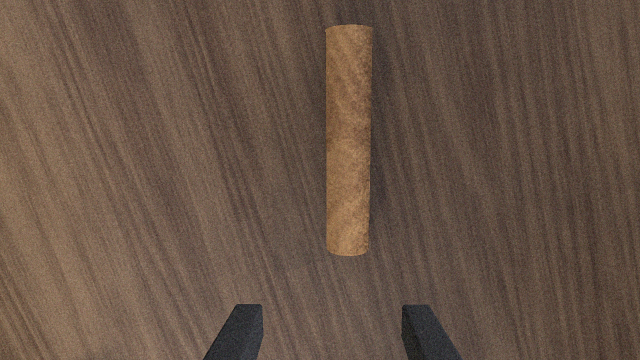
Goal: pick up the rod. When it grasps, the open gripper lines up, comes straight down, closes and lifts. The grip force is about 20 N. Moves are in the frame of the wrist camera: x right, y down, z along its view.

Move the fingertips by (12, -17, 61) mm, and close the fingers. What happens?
It's held firmly, and lifts cleanly.
